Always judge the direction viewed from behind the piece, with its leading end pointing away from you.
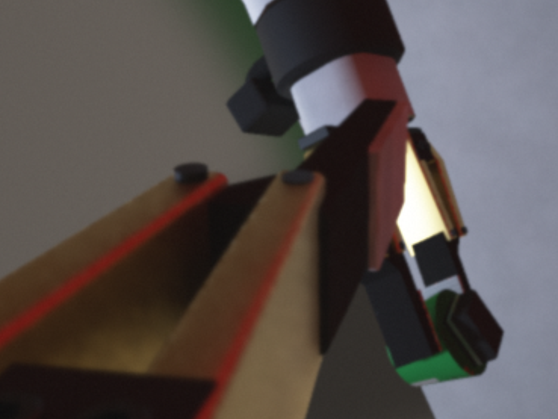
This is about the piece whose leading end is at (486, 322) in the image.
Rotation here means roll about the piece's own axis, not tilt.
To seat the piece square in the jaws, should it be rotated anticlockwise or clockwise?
anticlockwise
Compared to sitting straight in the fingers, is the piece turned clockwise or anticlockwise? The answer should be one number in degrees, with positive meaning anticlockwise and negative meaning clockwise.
-28
